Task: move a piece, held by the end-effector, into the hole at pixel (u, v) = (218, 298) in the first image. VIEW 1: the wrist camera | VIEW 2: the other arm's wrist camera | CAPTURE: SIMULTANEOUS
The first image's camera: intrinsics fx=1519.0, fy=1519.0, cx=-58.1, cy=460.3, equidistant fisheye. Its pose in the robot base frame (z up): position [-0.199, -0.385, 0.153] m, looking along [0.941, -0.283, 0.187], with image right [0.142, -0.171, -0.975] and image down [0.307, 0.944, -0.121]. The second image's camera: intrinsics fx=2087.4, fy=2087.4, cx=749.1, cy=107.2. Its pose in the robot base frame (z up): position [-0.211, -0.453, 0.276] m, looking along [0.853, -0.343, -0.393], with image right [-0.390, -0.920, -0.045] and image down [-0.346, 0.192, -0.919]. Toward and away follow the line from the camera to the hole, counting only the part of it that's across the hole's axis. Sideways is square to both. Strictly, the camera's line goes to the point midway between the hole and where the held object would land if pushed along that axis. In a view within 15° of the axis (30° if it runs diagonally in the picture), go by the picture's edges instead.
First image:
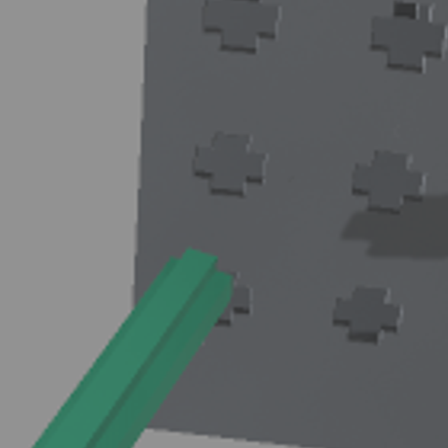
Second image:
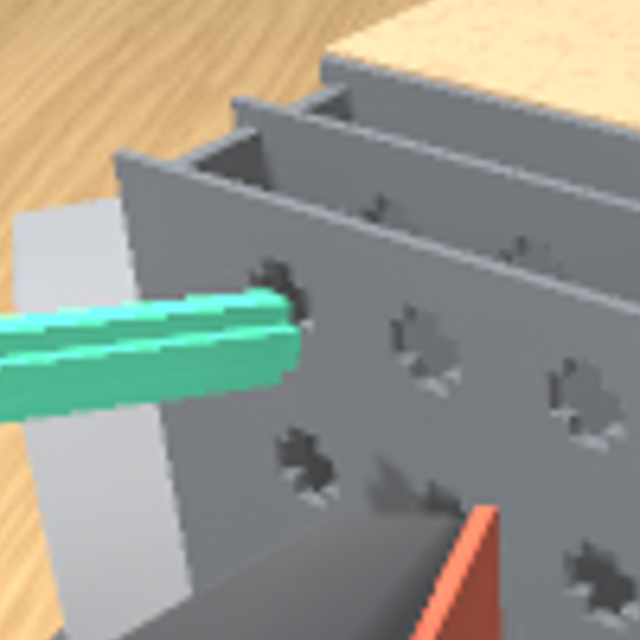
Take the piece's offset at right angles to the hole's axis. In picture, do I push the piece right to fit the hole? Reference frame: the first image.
Yes

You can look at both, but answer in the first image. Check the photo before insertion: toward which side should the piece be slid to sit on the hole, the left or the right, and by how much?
The right, 3 mm

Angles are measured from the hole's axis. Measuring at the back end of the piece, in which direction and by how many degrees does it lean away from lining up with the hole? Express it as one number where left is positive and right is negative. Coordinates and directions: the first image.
+18°

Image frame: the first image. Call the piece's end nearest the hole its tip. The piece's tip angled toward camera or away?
toward

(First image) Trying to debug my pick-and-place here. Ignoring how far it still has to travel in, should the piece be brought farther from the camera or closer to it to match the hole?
Farther

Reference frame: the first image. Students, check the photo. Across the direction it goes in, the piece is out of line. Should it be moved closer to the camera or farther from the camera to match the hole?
Farther
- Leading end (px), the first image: (203, 275)
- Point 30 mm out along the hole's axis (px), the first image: (201, 414)
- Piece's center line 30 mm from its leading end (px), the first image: (114, 402)
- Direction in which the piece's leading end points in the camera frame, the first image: [0.51, -0.65, 0.56]
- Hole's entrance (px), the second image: (280, 300)
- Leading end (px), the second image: (278, 336)
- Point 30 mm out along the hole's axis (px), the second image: (81, 412)
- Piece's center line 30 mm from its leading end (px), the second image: (42, 365)
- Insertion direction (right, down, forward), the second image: [0.57, -0.35, 0.74]
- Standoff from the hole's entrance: 9 mm
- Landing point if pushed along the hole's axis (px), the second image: (336, 302)
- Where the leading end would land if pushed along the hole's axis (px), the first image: (208, 242)

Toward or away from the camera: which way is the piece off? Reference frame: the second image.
Toward the camera

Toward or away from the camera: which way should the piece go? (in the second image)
Away from the camera
